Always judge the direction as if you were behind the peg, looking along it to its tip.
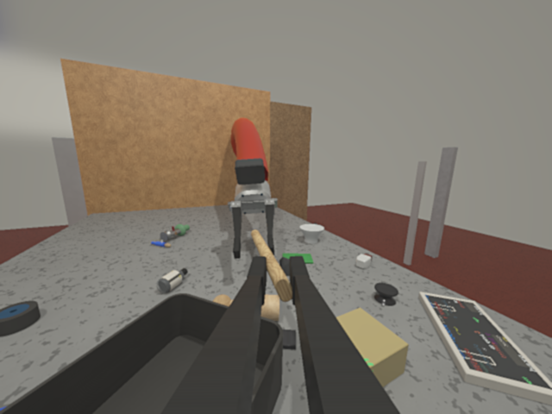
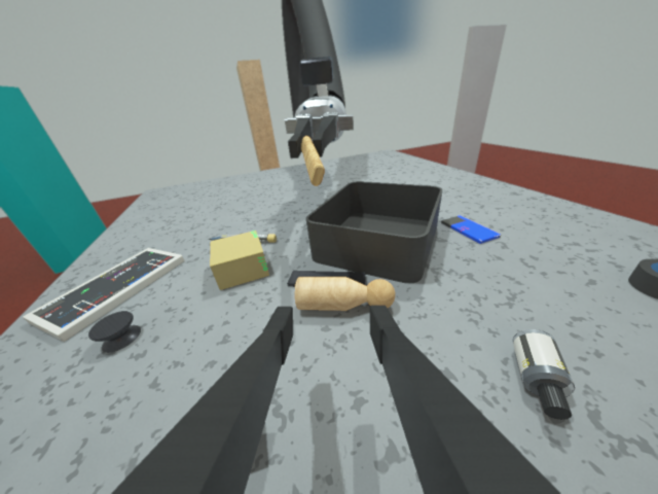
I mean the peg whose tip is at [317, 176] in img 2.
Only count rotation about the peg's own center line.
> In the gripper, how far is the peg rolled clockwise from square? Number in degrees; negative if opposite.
-22.1
